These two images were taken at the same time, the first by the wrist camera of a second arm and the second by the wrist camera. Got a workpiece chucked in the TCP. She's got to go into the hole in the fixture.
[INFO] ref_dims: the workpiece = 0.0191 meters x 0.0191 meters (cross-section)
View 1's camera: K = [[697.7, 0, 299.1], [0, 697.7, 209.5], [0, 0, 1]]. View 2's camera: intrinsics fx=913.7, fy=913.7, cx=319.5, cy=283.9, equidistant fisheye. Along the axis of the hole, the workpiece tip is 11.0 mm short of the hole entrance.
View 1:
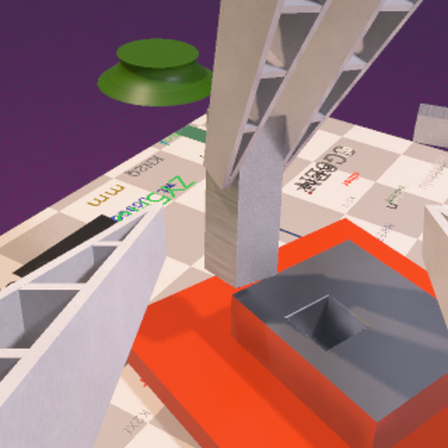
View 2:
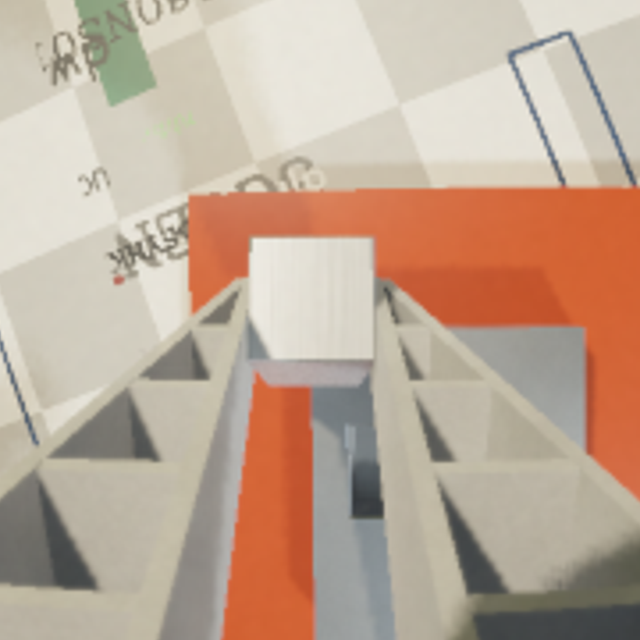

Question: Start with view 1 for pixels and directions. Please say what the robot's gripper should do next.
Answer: Swing the workpiece's rear end 12 deg toward the camera, pivoting on its tip. Shift the workpiece 33.2 mm right and 11.1 mm toward the camera. Then push it straight in.
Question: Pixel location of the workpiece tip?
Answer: (240, 272)
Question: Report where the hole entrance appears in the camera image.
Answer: (327, 321)
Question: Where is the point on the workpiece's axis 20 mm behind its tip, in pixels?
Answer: (242, 222)
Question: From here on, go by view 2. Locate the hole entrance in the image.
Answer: (395, 472)
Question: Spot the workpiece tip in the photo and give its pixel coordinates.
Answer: (314, 342)
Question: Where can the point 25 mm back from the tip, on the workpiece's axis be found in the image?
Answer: (313, 327)
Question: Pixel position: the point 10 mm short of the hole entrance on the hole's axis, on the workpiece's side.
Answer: (393, 481)
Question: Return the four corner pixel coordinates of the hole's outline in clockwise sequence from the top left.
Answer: (348, 426), (442, 426), (442, 518), (349, 517)
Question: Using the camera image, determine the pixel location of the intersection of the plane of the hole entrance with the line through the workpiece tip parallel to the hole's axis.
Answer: (320, 339)
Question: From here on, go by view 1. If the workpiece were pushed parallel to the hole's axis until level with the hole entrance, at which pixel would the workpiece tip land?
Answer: (239, 295)
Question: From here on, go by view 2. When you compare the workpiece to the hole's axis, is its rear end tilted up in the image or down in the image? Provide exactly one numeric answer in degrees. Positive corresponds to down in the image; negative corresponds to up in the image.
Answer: -9
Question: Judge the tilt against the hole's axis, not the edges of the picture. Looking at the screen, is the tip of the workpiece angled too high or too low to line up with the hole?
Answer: Too low
